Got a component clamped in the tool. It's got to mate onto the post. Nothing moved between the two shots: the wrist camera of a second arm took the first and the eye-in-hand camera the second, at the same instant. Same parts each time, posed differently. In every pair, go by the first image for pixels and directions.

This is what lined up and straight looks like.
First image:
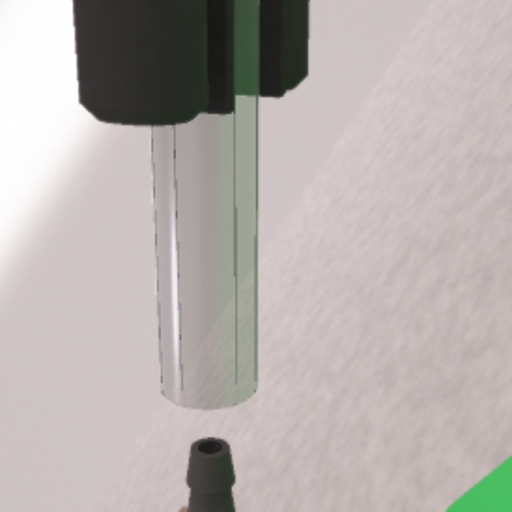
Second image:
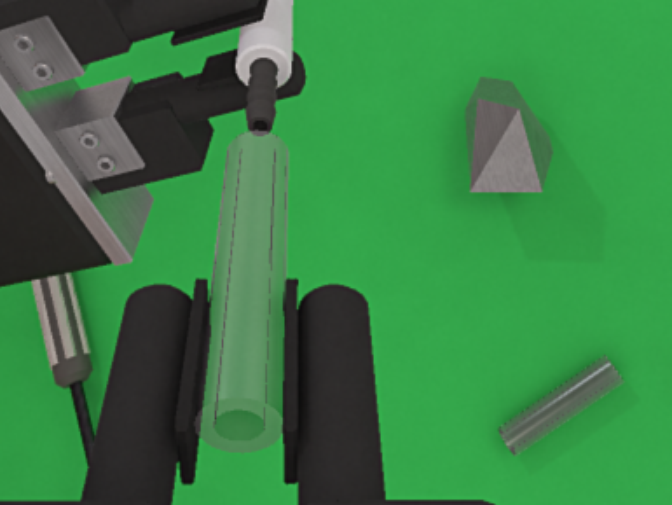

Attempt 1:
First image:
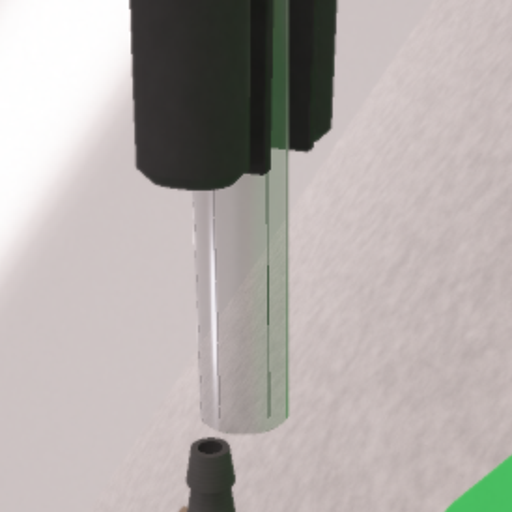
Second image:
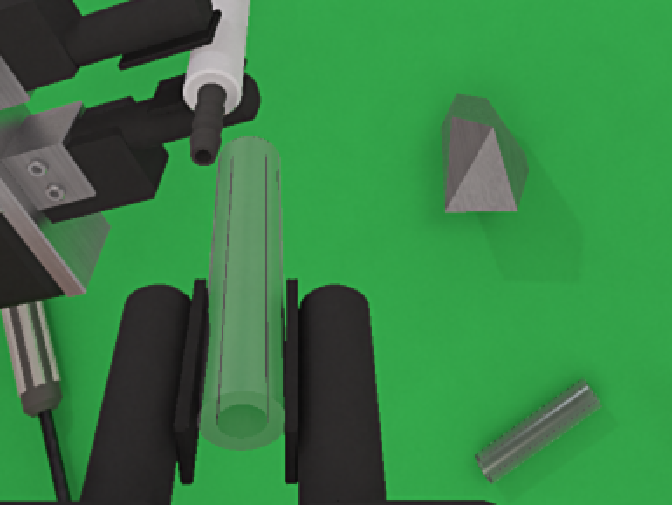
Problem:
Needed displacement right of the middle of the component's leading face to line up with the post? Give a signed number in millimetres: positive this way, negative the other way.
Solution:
-4
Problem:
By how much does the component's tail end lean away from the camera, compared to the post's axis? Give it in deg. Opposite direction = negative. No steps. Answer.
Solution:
2.1
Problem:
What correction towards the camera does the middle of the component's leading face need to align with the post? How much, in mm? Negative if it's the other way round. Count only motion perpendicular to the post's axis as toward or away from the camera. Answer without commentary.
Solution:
7
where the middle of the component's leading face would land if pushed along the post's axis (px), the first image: (244, 417)
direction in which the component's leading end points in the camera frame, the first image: [0.00, 0.94, 0.33]

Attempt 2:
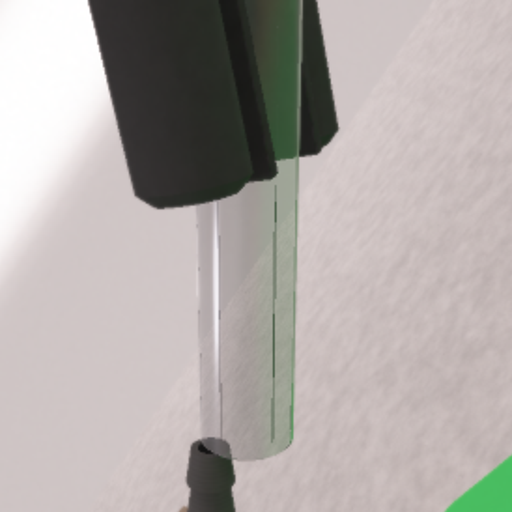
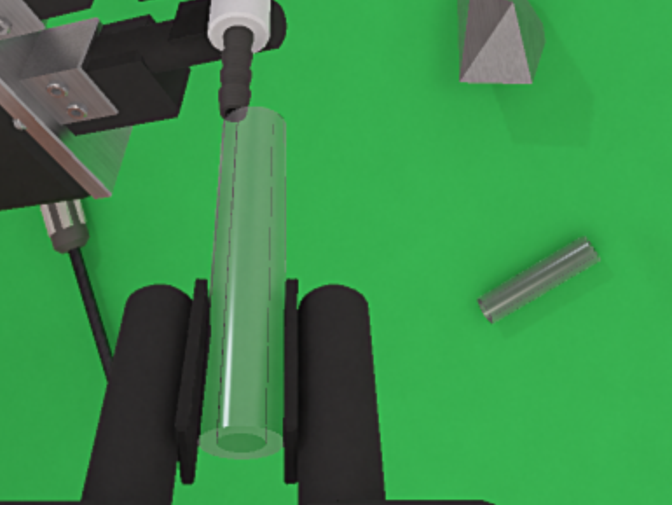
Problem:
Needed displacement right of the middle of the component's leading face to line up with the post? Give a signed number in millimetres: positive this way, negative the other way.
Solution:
-4
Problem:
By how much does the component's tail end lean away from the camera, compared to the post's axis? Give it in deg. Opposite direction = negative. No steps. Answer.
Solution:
0.0
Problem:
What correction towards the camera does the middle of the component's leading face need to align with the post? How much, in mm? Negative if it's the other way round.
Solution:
2
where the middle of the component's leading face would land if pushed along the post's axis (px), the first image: (247, 438)
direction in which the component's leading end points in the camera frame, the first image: [-0.01, 0.93, 0.36]

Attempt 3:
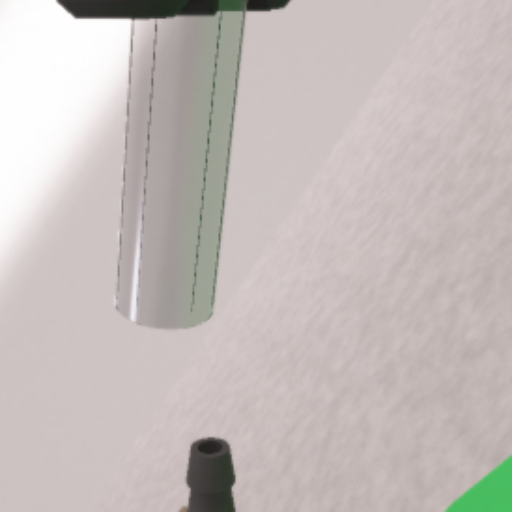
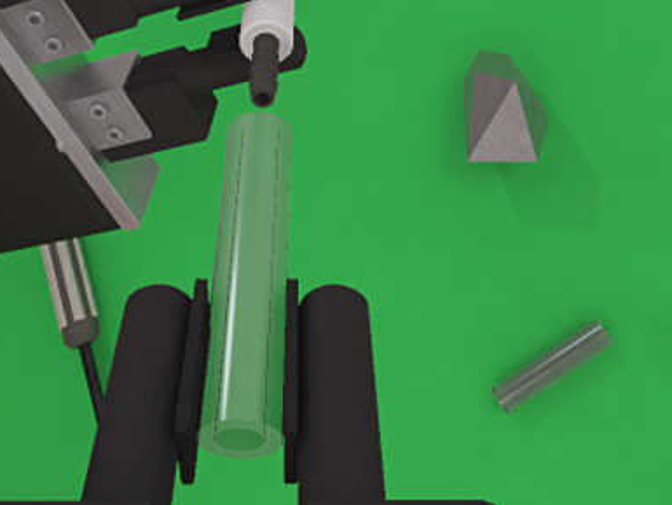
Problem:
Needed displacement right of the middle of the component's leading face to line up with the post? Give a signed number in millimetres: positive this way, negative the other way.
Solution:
5
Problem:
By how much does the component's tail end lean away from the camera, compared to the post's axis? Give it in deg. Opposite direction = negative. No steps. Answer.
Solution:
-4.2
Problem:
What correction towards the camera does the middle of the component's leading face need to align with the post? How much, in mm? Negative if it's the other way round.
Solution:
3
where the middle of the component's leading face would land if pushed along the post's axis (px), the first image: (169, 435)
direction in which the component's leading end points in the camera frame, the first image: [-0.13, 0.90, 0.42]

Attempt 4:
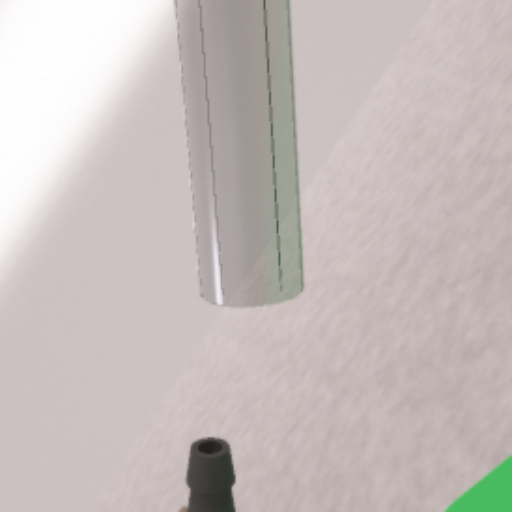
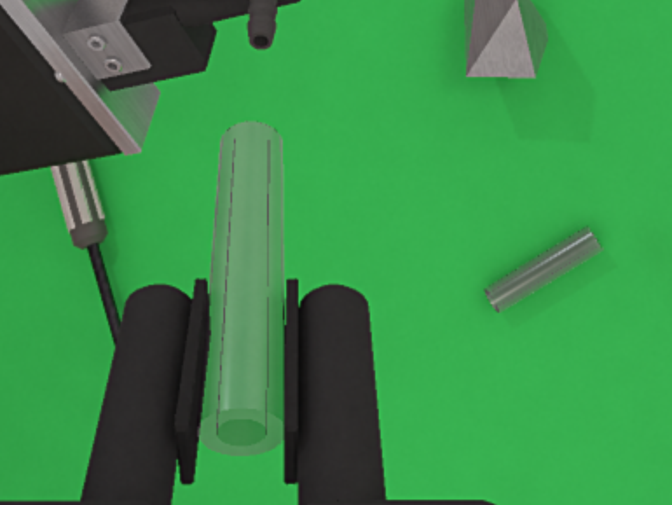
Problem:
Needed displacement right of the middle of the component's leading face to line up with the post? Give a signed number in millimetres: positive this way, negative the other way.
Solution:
-5
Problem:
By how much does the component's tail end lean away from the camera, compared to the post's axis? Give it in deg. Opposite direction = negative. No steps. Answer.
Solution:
3.7
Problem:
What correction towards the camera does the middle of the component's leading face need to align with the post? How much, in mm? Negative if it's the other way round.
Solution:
-3
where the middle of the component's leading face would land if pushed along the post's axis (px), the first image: (251, 461)
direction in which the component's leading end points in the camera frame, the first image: [0.06, 0.95, 0.31]

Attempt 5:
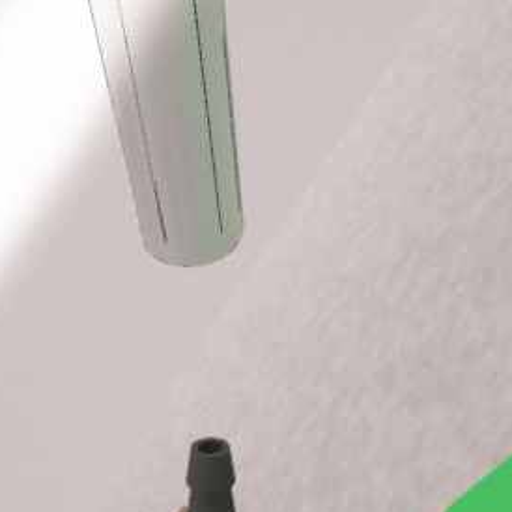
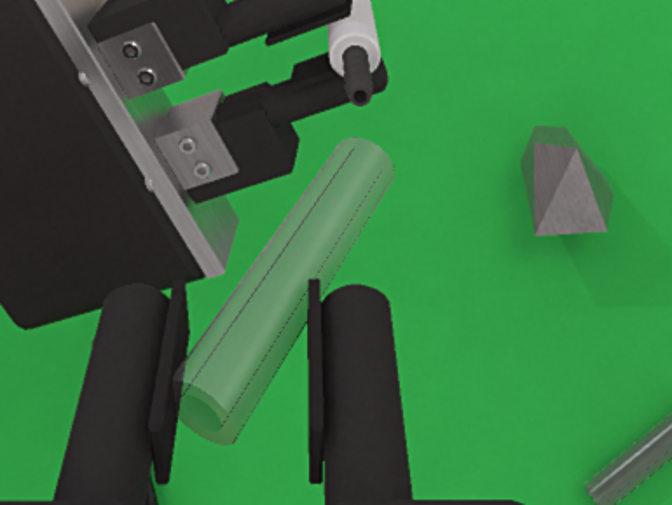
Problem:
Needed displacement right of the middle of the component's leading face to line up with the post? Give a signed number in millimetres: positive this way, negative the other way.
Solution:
1
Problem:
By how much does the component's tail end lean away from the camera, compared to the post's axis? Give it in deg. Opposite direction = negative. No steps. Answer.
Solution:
-29.3
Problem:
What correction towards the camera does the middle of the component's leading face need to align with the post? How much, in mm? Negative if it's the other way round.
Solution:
0
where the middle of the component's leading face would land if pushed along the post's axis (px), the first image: (197, 447)
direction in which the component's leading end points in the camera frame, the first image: [0.03, 0.63, 0.78]
